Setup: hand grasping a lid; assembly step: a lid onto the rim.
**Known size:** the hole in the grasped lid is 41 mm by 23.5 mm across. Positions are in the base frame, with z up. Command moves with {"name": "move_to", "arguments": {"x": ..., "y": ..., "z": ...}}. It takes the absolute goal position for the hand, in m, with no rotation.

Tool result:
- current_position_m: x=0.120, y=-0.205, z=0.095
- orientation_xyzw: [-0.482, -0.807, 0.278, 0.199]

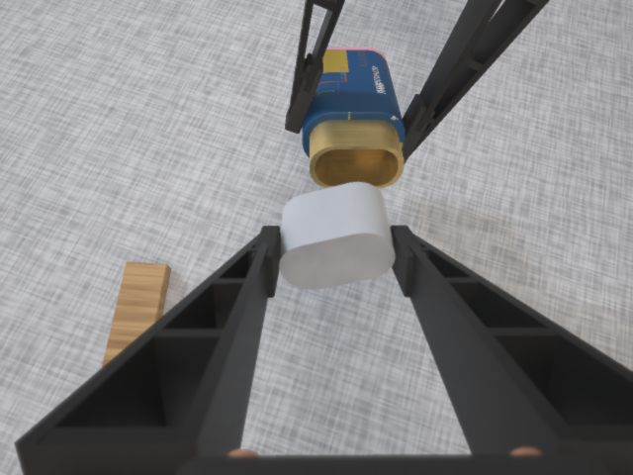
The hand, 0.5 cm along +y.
{"name": "move_to", "arguments": {"x": 0.120, "y": -0.200, "z": 0.095}}
